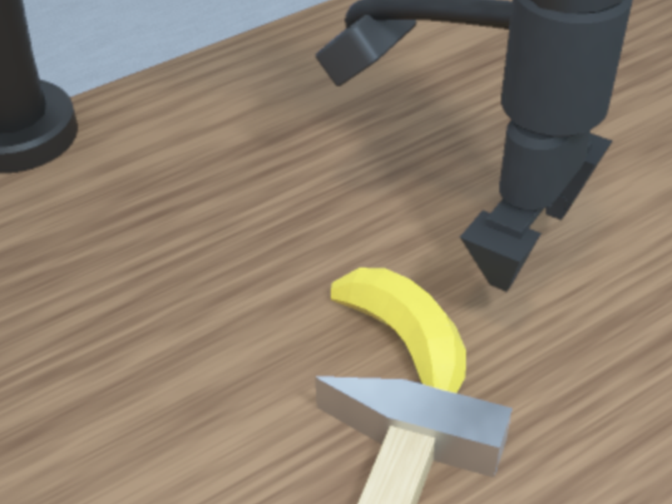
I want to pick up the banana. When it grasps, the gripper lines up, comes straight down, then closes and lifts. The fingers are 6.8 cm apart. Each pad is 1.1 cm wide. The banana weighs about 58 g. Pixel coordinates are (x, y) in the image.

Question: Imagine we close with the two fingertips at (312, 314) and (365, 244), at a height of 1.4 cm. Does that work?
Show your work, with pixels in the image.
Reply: Way in: clear.
The fingers overlap it by 0.3 cm from their tips.
They meet a corner or a slope.
That's too steep for friction to hold.
Answer: No.
